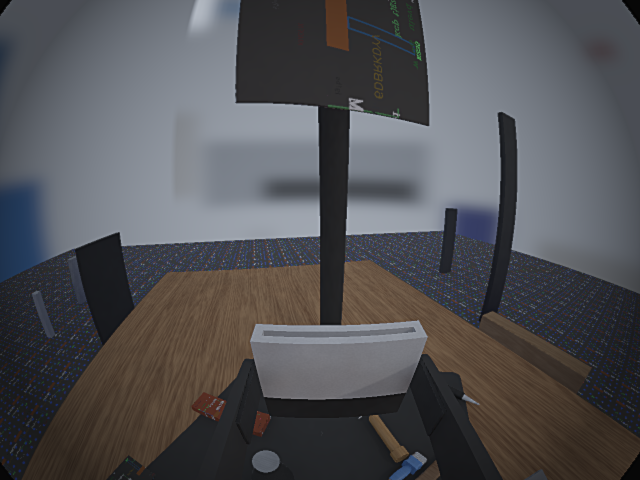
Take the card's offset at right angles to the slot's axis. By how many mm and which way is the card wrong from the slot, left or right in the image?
2.1 mm right

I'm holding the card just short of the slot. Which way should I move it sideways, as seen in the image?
Left.

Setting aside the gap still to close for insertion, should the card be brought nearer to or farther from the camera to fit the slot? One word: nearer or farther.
farther

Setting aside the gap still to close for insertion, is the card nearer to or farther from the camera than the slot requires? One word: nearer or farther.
nearer
